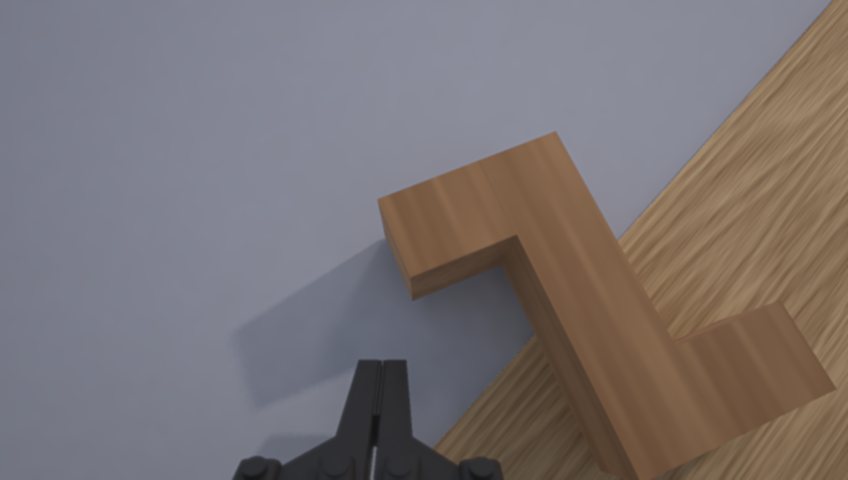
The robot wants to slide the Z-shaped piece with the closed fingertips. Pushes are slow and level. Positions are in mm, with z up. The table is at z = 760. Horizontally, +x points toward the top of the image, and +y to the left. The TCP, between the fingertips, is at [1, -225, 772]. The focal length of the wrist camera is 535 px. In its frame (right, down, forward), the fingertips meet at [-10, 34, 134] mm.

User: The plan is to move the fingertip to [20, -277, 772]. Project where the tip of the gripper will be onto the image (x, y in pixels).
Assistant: [581, 297]

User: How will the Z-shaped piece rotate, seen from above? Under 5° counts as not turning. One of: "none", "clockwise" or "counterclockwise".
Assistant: none
